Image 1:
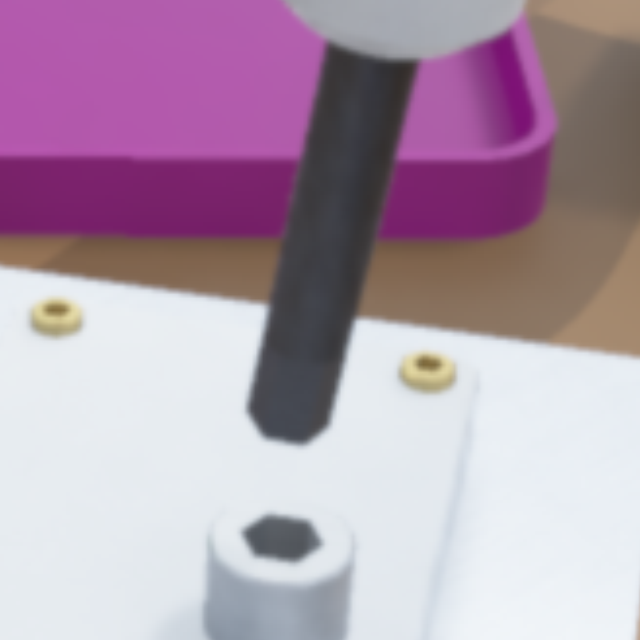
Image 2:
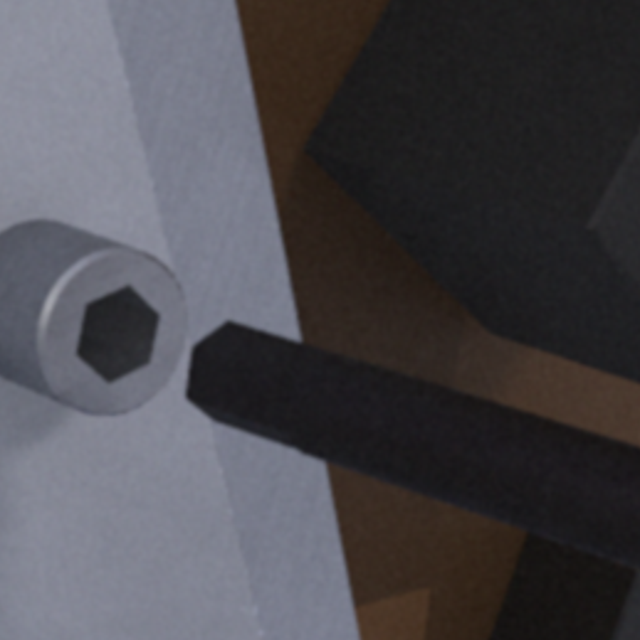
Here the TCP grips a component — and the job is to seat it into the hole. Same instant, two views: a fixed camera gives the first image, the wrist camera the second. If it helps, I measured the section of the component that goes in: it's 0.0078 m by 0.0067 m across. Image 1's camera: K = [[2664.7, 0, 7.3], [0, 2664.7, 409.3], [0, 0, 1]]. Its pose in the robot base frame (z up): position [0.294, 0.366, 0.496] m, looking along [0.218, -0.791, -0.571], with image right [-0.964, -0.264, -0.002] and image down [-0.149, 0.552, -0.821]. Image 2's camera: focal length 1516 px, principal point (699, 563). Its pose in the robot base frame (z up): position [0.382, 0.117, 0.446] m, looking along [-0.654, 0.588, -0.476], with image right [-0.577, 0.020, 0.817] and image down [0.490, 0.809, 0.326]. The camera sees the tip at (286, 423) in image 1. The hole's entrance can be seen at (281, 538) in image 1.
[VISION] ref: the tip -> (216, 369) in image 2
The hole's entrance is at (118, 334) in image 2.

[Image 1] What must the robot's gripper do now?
Tilt the component's back end 7° to the left and 4° away from the viewer, pivoting on its tip. Turn it 5° clockwise, as seen from its back end. Shift the component 1 mm toward the viewer. Then slide it straight in.
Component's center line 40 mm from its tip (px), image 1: (374, 44)
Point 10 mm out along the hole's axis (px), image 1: (288, 449)
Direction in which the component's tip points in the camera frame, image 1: [-0.11, 0.77, 0.63]
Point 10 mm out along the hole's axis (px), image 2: (202, 367)
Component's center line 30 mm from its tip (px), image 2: (559, 481)
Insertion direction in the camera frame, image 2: [-0.82, -0.33, 0.48]
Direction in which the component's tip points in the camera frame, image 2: [-0.89, -0.30, 0.36]
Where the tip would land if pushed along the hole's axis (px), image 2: (111, 327)
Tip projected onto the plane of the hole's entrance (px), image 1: (278, 532)
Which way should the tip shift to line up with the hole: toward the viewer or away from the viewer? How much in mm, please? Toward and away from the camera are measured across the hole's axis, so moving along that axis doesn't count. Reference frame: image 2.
Away, 1 mm
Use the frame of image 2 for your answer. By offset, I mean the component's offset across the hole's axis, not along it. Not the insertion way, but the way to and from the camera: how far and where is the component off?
1 mm too close to the camera
